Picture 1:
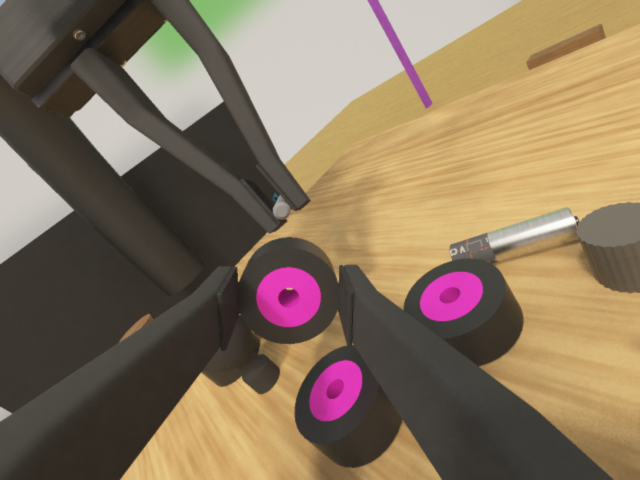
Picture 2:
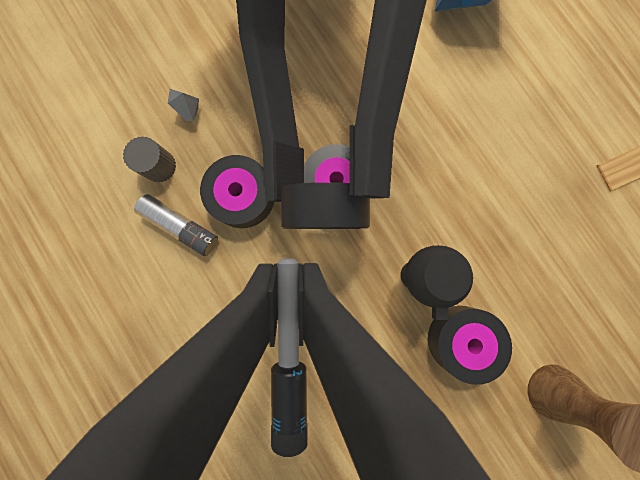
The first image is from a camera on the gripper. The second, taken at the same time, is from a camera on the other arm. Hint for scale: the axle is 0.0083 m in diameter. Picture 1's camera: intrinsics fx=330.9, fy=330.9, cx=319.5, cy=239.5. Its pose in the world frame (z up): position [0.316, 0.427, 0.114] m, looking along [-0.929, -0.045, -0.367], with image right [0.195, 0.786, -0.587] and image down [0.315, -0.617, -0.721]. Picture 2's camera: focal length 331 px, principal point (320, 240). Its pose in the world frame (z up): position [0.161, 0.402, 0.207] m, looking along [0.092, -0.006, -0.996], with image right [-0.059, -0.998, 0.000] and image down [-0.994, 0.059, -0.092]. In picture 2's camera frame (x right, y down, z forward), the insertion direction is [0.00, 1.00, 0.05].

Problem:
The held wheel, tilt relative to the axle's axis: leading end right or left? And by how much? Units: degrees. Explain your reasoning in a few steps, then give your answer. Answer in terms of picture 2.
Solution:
Leading end at (325, 228)
10 mm back along its center line: (325, 206)
If it were straight, that would be at (325, 206)
The difference has a component of 0.0 px left
At about 2.14 px/mm, that's 0.0 / 2.14 = 0.0 mm
Its tail end leans asin(0.0 / 10) = 0° that way
So: 0°
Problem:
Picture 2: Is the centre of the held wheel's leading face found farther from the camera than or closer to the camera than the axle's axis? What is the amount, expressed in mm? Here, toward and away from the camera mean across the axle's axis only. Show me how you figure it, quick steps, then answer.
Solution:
Leading end at (325, 228), axle at (287, 259)
Gap along the axis ≈ 11.5 mm
Pushed straight on, it lands at (325, 252)
Its miss has a component of 5.9 px farther from the camera
Scale that way ≈ 0.24 px/mm
Offset = 5.9 / 0.24 = 24.6 mm
So: 24.6 mm farther
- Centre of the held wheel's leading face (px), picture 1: (289, 280)
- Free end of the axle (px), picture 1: (281, 211)
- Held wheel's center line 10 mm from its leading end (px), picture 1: (289, 289)
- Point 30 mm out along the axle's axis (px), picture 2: (287, 181)
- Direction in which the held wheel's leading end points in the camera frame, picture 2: [0.00, 1.00, 0.05]
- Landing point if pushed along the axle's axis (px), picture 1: (290, 272)
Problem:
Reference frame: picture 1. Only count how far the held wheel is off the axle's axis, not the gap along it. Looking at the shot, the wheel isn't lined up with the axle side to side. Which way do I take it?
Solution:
Left
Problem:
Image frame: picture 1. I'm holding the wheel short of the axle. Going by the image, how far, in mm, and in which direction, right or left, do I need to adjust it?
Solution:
3.4 mm, left
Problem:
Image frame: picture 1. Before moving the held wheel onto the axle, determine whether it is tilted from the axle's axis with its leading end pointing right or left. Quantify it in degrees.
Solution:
0°
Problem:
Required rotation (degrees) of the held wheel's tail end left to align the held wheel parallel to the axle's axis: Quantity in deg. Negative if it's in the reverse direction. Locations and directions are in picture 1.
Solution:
0
